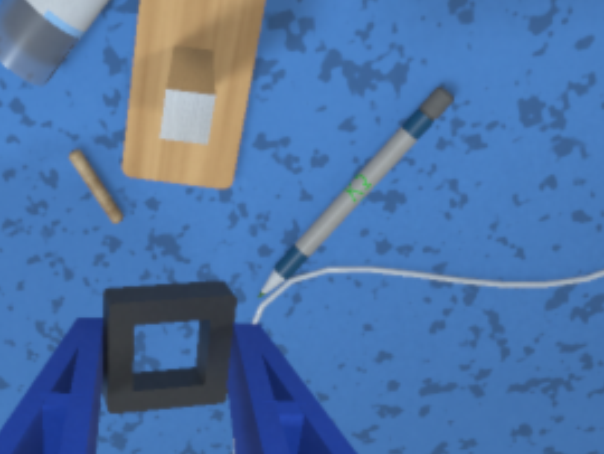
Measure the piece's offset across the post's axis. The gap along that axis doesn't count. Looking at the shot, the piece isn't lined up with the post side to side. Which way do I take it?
Right
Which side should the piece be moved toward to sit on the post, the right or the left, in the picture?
right
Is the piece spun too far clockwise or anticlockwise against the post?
anticlockwise
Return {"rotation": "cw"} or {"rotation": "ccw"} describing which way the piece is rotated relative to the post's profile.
{"rotation": "ccw"}
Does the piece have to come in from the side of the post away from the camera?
Yes
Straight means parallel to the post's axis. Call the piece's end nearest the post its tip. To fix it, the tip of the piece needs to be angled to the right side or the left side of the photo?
It needs to be angled to the right side.
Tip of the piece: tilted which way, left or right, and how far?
16° to the left
